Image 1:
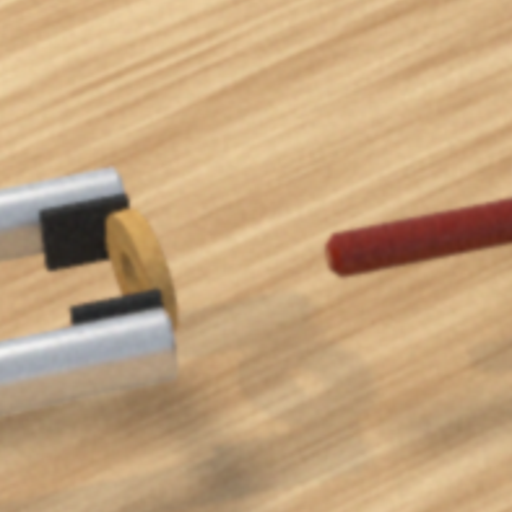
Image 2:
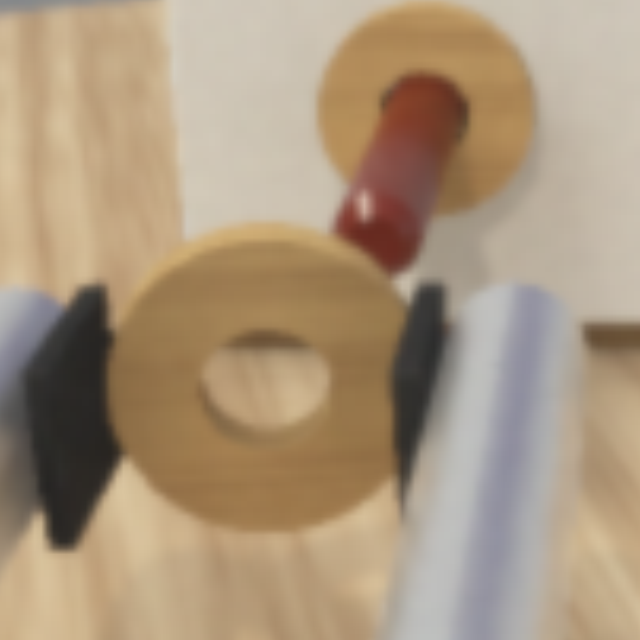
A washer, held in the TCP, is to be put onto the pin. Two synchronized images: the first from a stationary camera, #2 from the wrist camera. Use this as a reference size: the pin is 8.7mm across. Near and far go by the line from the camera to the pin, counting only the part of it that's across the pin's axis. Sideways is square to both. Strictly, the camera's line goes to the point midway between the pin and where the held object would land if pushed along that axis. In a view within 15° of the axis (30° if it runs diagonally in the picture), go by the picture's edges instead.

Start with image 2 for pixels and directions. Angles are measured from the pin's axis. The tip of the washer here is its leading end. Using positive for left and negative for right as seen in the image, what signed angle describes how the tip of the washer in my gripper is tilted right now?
8°
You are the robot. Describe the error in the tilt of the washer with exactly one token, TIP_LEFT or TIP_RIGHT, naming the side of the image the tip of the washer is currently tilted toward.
TIP_LEFT
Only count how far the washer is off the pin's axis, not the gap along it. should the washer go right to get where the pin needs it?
yes
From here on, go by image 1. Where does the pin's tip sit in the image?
[328, 257]
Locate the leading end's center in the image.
[153, 270]
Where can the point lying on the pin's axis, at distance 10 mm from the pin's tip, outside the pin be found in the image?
[276, 268]
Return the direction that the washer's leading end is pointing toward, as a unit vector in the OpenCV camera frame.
[0.90, -0.33, 0.27]
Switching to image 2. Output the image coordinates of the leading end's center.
[267, 368]
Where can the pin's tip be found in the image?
[374, 243]
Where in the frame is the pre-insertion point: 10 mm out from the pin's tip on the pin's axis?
[359, 282]
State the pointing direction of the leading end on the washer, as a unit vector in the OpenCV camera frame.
[-0.16, -0.41, 0.90]
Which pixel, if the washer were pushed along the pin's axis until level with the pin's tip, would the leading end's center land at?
[329, 228]
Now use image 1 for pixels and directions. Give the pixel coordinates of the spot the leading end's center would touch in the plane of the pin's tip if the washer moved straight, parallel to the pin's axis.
[322, 237]
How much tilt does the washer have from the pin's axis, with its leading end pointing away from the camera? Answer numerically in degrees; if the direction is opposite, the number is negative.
7
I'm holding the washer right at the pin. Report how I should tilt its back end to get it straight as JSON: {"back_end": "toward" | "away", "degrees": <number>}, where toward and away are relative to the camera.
{"back_end": "away", "degrees": 7}
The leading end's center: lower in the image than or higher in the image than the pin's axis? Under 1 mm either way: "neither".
Higher
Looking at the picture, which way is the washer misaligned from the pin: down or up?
Up
